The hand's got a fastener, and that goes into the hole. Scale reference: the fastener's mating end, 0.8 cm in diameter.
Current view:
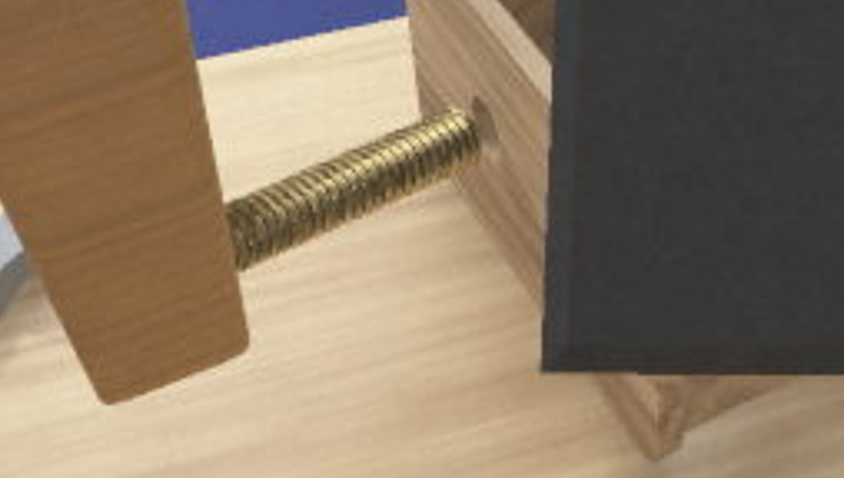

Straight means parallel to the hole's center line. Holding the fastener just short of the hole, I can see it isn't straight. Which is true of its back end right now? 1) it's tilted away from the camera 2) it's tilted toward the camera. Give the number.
2
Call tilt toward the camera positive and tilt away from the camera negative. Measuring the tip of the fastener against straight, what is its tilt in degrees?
-21°
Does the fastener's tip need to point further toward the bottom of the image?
Yes
